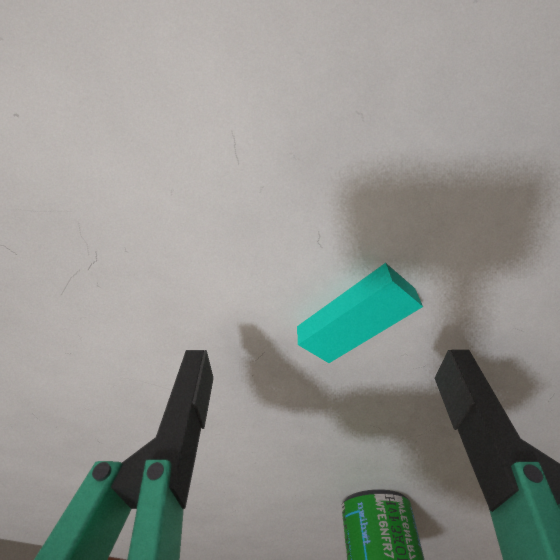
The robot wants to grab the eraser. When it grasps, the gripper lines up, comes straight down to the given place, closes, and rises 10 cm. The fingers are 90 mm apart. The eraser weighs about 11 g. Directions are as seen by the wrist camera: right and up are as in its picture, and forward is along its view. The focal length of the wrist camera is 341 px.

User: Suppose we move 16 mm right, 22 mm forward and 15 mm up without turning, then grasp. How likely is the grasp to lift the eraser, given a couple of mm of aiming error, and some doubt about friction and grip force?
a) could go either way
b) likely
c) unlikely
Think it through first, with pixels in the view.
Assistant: Open fingertips: [255, 319] and [453, 319]
Their height above the table: 8 mm
Way in: clear.
The fingers overlap it by 4 mm from their tips.
Width at the pads: 43 mm
Once gripped, the pads press on it head-on.
Weight: about 11 g
Center of mass: [354, 317], 0 mm horizontally from the middle of where it's gripped
The pads can hold that.
Answer: b

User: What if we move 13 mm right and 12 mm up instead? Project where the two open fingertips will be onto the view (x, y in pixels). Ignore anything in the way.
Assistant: [243, 333] and [473, 333]

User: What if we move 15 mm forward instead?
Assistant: [217, 355] and [424, 355]

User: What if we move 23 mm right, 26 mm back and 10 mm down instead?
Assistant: [267, 416] and [553, 417]

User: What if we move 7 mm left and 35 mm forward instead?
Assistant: [210, 347] and [392, 346]

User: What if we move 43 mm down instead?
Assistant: [210, 472] and [440, 474]

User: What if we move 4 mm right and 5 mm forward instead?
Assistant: [223, 361] and [445, 361]

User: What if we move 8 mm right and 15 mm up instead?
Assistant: [230, 325] and [460, 325]
